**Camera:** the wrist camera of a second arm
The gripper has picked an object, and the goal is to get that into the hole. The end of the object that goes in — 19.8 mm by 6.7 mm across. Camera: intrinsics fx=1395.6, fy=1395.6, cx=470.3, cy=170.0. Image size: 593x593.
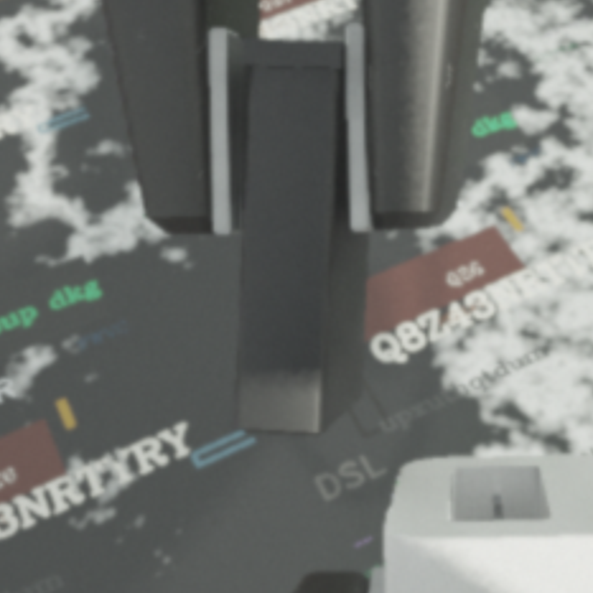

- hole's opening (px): (497, 490)
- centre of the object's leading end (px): (303, 414)
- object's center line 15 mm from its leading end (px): (311, 225)
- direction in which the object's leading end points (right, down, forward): [-0.04, 1.00, -0.02]
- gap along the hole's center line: 5.6 mm
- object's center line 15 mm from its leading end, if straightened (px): (299, 225)
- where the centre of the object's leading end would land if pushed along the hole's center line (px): (304, 485)

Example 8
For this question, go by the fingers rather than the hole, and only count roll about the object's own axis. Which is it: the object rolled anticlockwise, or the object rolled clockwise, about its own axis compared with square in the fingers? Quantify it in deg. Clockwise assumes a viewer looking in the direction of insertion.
0°

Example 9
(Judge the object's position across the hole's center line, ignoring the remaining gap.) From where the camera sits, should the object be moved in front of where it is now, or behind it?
in front

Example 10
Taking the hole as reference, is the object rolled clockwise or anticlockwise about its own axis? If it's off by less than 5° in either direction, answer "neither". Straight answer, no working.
neither

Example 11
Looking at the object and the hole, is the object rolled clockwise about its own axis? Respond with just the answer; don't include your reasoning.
yes

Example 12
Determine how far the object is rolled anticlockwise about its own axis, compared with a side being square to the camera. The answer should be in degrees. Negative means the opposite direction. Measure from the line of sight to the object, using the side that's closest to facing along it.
-10

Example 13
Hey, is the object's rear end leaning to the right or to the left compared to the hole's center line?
right

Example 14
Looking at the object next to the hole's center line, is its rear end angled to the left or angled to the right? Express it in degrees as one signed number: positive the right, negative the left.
4

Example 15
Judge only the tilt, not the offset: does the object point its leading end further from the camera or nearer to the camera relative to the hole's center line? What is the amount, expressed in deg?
0°

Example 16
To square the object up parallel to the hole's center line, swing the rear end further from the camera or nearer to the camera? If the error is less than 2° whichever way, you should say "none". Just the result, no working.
none

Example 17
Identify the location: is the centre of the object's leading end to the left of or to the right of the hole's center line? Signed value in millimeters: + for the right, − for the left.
-15.0

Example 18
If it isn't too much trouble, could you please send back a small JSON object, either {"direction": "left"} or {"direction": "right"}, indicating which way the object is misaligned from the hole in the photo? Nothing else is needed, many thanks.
{"direction": "left"}
